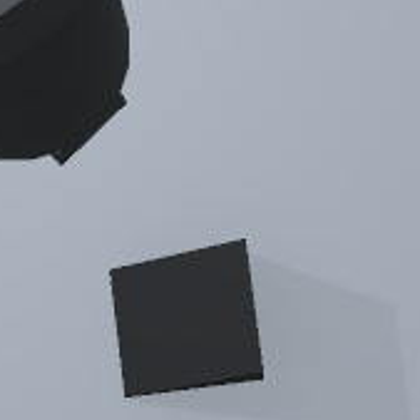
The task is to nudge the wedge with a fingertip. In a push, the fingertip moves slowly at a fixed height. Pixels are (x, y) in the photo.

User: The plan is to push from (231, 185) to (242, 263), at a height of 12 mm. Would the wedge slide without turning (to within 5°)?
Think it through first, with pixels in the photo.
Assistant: In the photo, it goes mostly down.
The center of mass is at (203, 319).
The push's line passes right of the center of mass.
Pushing down, right of the center of mass, turns it clockwise.
Answer: No.
